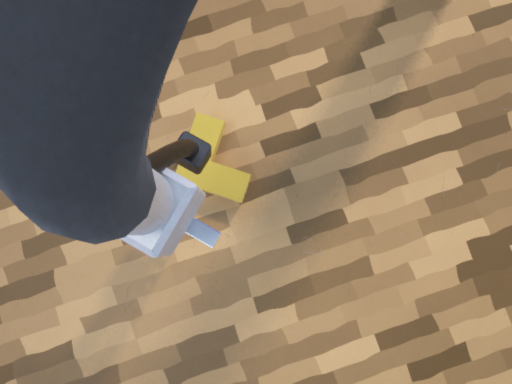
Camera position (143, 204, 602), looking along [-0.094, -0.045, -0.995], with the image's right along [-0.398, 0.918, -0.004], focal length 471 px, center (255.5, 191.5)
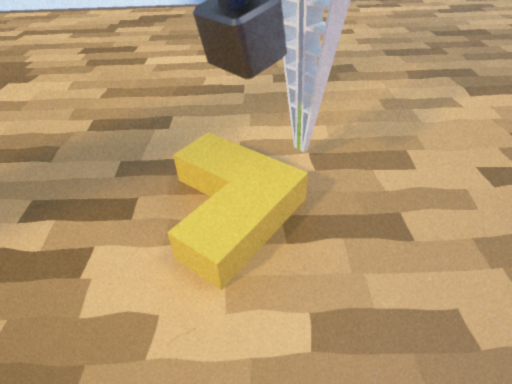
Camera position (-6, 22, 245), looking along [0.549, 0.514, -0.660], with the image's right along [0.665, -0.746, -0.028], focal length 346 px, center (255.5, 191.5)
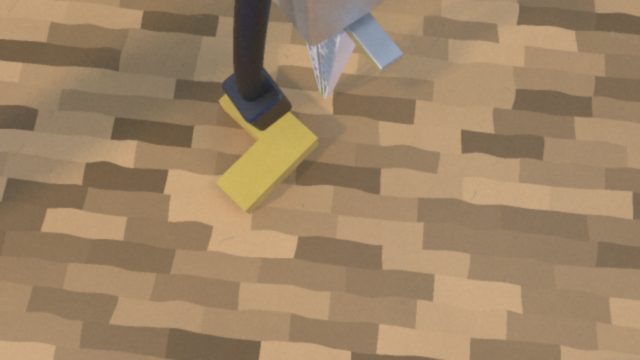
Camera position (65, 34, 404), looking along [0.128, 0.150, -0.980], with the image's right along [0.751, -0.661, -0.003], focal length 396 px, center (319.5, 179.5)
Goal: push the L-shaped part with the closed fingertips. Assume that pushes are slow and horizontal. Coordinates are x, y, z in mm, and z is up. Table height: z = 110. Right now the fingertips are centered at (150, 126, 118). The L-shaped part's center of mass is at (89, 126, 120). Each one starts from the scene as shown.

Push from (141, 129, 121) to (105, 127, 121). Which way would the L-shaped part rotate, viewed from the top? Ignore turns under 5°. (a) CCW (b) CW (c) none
c

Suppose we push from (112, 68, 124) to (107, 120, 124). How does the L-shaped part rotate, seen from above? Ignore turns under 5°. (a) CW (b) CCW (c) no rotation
b

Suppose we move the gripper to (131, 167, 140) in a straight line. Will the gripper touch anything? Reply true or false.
false

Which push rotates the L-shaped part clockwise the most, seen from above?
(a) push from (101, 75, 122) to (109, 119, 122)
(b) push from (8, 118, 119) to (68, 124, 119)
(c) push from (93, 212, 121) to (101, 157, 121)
(c)

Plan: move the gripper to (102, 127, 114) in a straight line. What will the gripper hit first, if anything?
The L-shaped part

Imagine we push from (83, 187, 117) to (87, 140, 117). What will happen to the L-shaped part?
It slides along with almost no turn.
